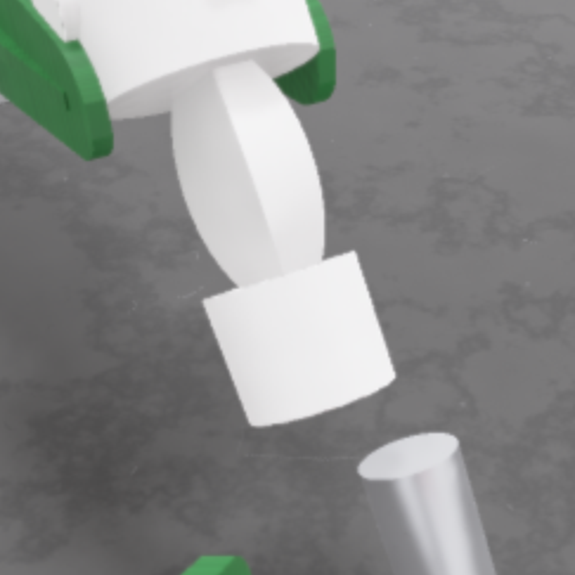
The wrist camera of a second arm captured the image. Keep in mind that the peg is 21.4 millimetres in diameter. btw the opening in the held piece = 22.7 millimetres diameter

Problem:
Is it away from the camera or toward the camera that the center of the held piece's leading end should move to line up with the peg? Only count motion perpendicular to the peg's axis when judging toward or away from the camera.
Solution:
away

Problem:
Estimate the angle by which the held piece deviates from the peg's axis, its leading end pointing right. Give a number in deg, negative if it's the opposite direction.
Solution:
1

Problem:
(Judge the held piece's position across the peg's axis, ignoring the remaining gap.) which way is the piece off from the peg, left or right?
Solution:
left

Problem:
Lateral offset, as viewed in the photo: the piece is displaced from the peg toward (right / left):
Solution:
Left

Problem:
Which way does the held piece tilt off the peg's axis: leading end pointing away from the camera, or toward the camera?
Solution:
toward

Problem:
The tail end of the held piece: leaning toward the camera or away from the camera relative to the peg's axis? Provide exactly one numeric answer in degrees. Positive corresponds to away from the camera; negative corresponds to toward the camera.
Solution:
9
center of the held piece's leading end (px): (323, 400)
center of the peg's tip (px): (408, 455)
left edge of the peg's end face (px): (358, 471)
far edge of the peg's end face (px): (401, 439)
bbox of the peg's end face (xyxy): [358, 433, 457, 479]
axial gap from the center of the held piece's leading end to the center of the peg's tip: 1.79 cm
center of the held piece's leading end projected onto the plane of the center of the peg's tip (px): (352, 483)
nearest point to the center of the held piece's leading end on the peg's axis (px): (382, 373)
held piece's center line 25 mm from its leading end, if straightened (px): (277, 270)
